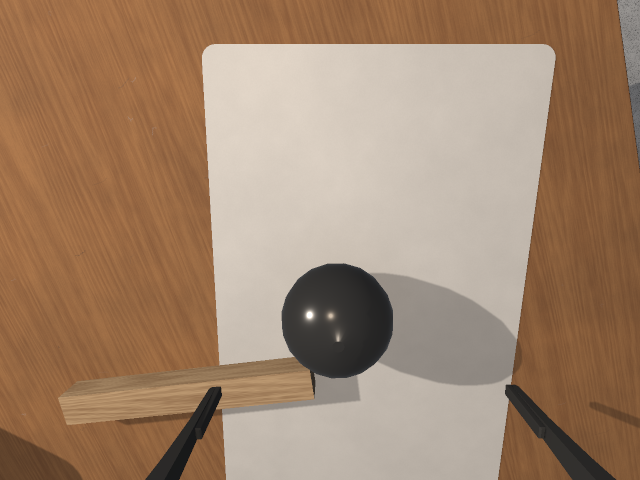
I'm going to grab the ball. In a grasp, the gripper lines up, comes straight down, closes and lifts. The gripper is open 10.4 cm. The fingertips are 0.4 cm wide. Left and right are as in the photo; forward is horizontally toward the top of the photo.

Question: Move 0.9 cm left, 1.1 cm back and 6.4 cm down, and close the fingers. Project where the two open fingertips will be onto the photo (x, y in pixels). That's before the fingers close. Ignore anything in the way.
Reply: [240, 335] and [428, 332]

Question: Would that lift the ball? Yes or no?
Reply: No
